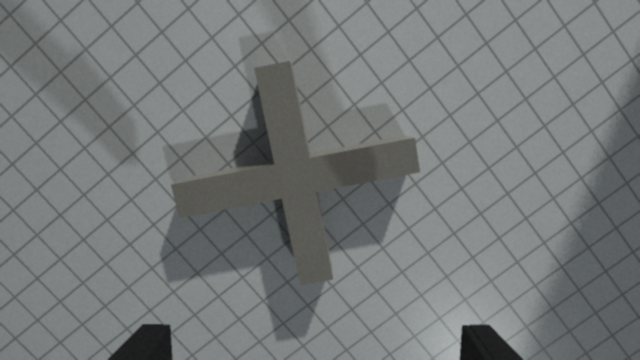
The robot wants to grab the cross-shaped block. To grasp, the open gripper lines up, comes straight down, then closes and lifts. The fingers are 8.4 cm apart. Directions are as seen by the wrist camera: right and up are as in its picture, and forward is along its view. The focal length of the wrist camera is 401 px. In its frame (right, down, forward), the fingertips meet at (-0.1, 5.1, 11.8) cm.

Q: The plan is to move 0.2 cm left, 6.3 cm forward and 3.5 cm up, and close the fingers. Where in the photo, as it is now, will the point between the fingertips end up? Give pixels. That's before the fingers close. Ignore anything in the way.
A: (313, 215)

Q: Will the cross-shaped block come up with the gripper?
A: No.

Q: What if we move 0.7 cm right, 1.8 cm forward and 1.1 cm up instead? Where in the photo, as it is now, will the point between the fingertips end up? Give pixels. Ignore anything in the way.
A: (336, 297)

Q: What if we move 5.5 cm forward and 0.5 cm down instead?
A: (317, 309)

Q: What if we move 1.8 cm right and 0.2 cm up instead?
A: (377, 346)

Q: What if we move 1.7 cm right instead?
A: (373, 353)

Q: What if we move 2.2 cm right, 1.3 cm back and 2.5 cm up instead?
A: (399, 278)

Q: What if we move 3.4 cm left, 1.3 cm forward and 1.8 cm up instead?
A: (213, 279)

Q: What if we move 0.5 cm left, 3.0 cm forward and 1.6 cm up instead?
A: (303, 273)
